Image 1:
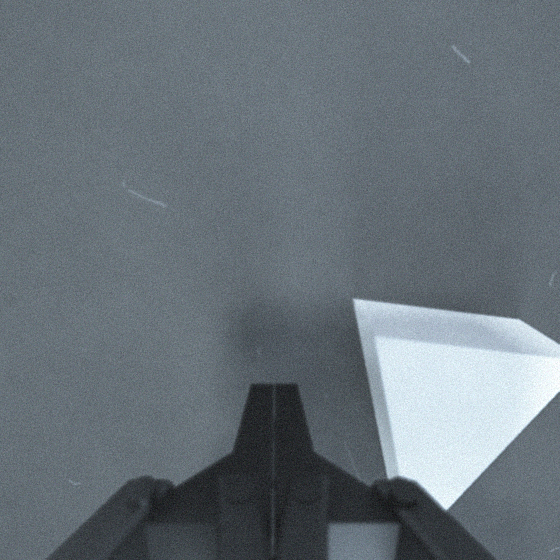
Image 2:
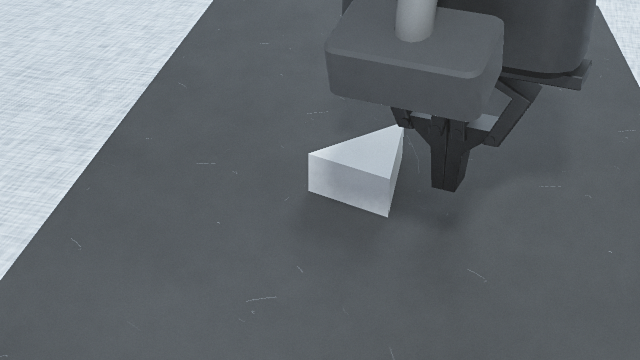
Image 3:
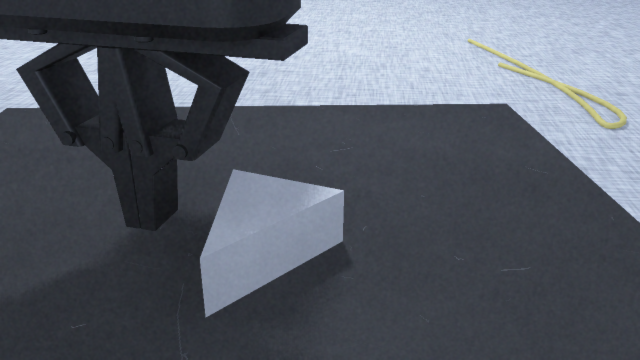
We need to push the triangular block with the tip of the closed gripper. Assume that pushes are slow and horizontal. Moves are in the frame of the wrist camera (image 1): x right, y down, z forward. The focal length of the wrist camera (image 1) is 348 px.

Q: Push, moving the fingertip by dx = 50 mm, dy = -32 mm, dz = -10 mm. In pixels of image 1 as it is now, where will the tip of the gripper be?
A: (497, 283)

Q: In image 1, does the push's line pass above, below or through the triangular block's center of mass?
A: Above it

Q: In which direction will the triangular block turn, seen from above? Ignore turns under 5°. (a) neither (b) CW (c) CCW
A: b

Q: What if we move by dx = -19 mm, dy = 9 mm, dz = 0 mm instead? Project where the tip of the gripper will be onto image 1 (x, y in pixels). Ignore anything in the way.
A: (199, 448)

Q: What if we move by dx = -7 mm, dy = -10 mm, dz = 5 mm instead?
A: (248, 366)
